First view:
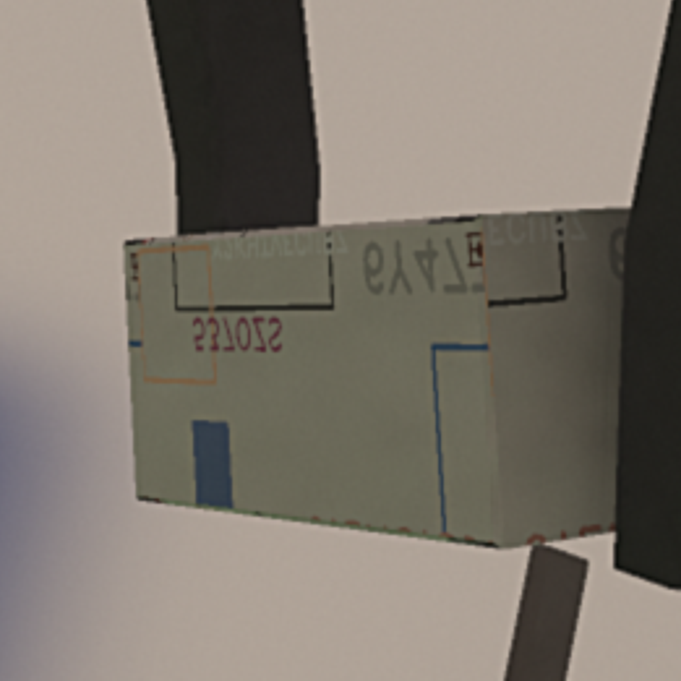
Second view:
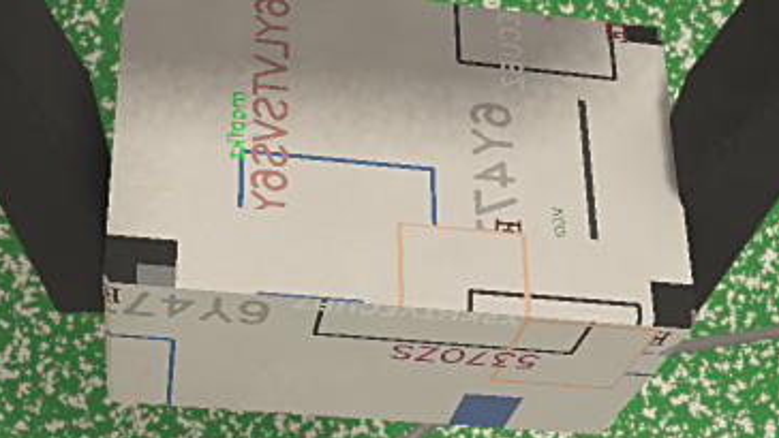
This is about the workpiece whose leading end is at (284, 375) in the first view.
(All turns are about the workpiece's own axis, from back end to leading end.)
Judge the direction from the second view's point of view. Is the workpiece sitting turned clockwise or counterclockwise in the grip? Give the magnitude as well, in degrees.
Clockwise, 8.5°

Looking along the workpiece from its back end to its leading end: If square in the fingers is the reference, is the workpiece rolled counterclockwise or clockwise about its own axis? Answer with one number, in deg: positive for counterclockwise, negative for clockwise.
-8.5

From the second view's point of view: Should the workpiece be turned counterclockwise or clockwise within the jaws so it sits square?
Counterclockwise

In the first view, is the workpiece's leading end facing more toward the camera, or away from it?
Toward
